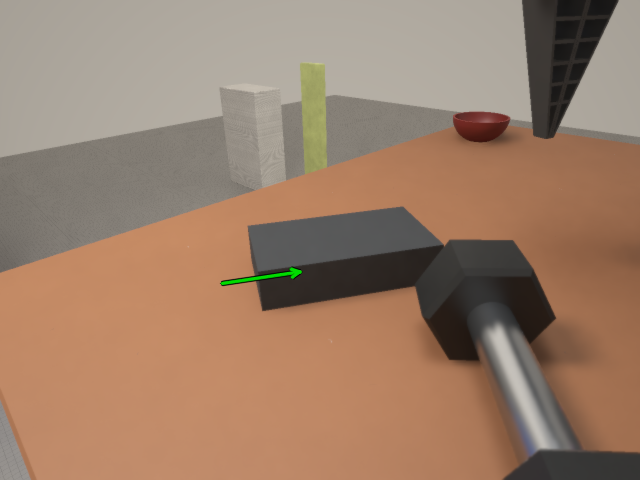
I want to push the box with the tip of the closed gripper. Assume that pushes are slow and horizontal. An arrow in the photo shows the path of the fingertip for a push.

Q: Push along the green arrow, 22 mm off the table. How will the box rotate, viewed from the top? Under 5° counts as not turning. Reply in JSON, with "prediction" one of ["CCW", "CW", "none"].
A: {"prediction": "CCW"}
